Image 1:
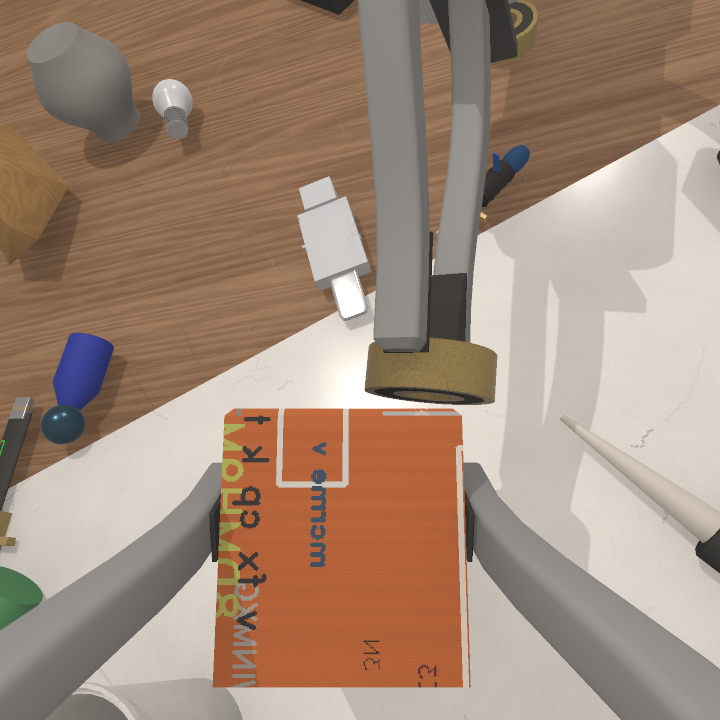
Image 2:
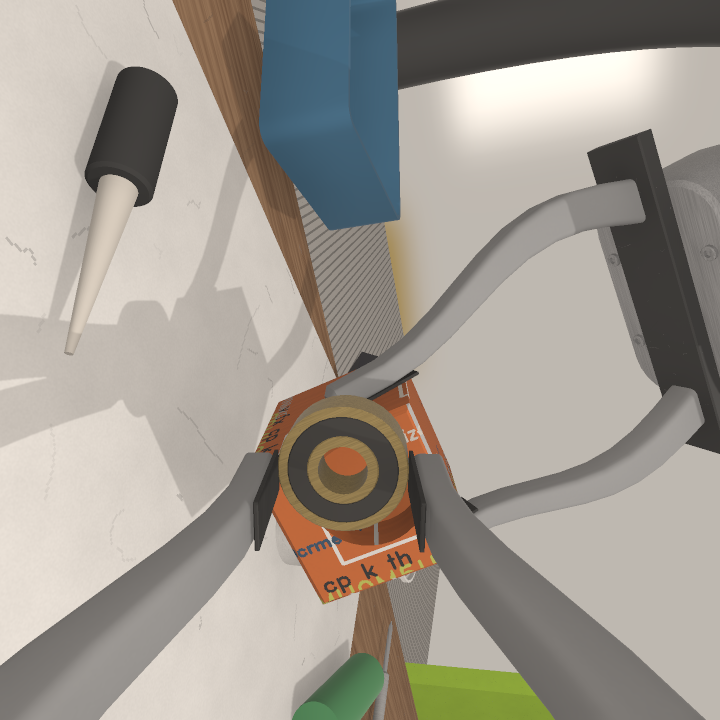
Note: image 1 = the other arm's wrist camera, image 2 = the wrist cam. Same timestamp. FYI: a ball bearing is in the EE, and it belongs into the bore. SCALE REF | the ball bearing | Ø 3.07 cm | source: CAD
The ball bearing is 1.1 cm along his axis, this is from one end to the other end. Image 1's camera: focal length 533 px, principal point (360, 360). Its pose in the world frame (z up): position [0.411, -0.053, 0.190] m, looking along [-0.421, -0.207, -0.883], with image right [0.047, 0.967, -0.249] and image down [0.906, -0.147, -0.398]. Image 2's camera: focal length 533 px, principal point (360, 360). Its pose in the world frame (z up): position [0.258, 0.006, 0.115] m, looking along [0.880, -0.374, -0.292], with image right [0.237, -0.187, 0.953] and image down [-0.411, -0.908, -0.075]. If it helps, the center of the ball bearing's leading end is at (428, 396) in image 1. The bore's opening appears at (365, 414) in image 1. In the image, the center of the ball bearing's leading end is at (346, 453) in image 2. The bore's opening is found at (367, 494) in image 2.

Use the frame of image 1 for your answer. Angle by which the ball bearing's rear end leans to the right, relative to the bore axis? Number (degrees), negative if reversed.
6

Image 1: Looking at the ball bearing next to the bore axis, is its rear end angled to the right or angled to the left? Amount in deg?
Right, 6 degrees

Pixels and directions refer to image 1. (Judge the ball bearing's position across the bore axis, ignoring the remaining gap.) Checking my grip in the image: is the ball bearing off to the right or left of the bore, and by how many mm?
Right, 15.1 mm

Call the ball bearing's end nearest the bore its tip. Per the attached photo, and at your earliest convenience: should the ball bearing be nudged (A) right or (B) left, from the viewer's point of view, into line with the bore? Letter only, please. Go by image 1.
B
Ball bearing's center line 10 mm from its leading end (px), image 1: (431, 355)
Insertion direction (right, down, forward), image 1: [0.00, 0.99, -0.17]
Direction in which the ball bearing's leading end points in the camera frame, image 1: [-0.10, 0.98, -0.17]
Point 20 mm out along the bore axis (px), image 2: (367, 540)
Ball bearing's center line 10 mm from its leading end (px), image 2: (343, 469)
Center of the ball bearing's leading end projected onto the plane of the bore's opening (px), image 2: (347, 446)
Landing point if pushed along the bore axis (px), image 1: (428, 414)

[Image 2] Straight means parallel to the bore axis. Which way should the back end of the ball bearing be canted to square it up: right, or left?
It should be canted right.

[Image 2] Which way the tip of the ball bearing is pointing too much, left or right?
It points too much to the right.
